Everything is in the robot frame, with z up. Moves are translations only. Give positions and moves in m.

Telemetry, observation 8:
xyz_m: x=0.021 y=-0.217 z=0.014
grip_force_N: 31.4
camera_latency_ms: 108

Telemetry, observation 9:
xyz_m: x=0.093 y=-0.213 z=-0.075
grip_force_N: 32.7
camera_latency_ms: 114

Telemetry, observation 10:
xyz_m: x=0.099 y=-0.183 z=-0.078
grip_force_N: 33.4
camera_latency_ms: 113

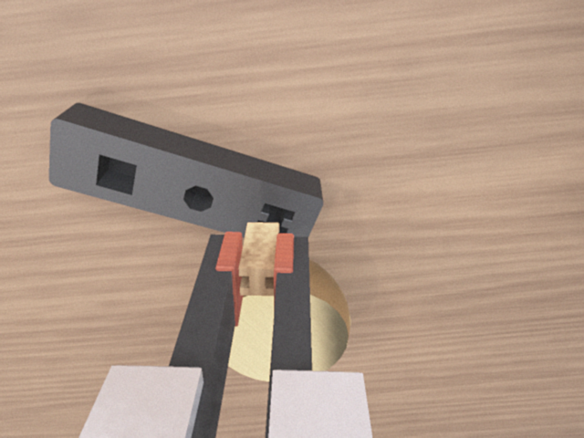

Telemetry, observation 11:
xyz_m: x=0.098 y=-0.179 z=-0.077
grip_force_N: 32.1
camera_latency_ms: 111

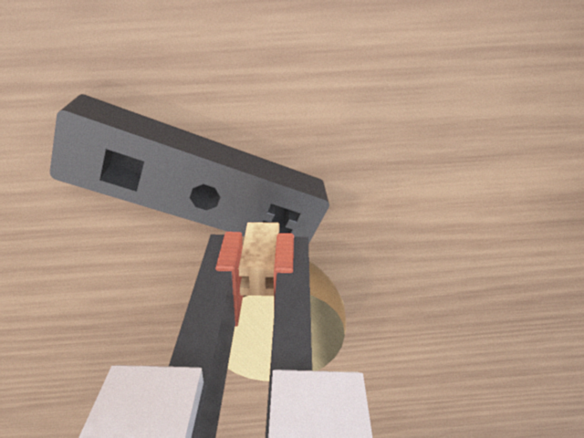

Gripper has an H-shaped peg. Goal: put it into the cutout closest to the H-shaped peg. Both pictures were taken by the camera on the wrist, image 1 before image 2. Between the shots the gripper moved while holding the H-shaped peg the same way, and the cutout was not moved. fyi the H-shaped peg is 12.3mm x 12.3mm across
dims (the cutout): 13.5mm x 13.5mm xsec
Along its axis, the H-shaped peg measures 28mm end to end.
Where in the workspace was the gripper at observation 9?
x=0.093 y=-0.213 z=-0.075
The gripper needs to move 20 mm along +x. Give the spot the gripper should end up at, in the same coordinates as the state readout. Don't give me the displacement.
x=0.118 y=-0.179 z=-0.077
